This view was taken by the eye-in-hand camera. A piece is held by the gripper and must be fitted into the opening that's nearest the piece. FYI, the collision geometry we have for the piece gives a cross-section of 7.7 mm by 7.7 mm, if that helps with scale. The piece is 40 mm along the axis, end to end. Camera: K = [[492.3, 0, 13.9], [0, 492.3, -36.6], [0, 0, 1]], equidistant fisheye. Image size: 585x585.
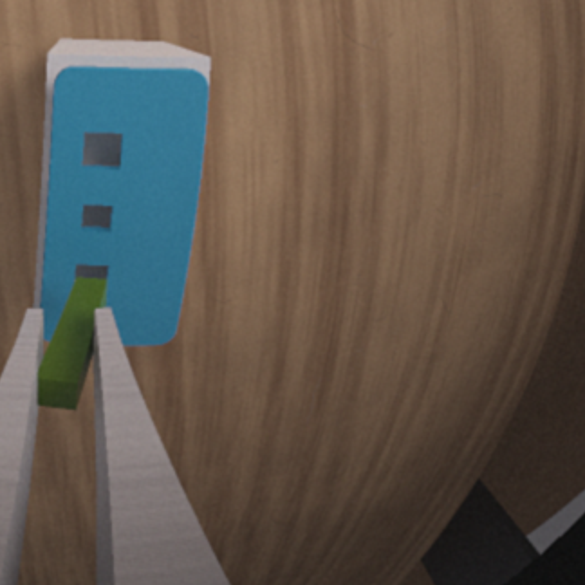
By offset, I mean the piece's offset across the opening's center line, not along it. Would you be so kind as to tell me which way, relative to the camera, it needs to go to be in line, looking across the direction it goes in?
Away from the camera

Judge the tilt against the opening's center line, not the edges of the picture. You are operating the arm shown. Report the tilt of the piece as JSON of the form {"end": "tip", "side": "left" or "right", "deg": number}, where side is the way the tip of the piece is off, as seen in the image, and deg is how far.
{"end": "tip", "side": "right", "deg": 9.0}

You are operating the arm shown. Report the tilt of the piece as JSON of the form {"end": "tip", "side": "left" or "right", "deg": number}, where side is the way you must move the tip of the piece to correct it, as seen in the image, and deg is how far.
{"end": "tip", "side": "left", "deg": 9.0}

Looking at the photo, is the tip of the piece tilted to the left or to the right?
To the right.
